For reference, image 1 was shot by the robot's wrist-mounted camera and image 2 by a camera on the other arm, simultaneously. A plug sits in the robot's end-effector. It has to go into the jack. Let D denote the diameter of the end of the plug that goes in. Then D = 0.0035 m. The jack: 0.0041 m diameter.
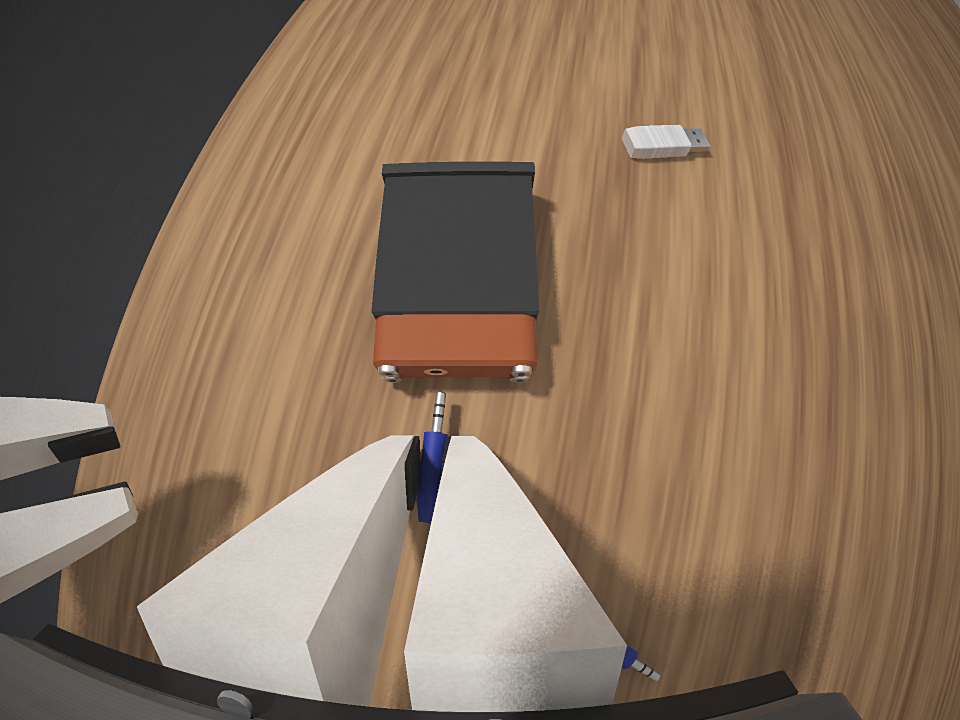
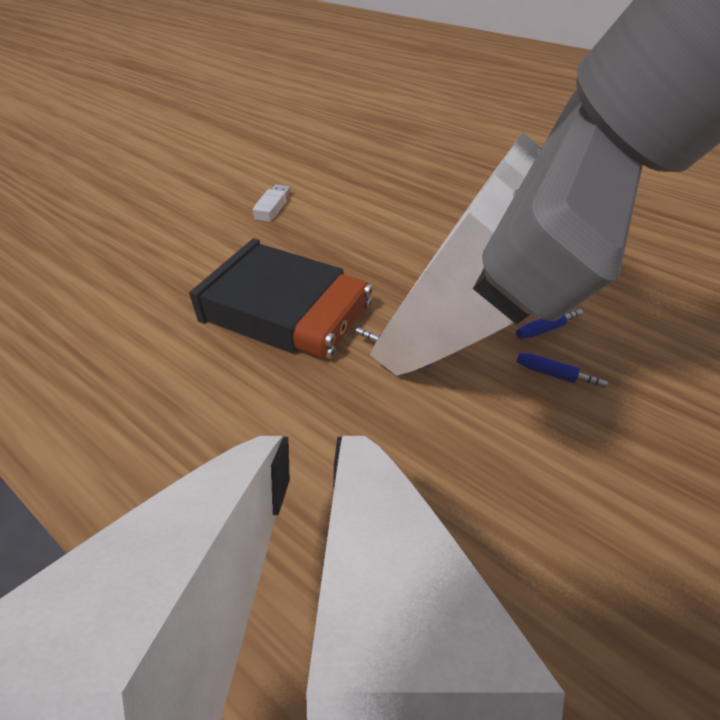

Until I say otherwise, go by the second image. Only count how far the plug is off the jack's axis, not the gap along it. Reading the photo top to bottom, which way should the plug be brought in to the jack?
Toward the bottom
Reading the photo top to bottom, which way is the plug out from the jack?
Toward the top
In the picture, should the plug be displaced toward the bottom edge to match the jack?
Yes
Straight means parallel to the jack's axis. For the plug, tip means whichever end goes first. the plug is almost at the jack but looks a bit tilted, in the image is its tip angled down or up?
its tip is angled up.
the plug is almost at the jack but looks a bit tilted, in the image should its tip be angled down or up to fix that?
its tip should be angled down.
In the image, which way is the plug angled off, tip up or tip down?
Tip up
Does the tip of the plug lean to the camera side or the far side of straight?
It leans to the far side, by 3.9°.
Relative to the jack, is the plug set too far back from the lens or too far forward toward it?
Too far back from the lens, 1.8 mm.
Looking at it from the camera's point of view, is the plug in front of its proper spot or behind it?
behind
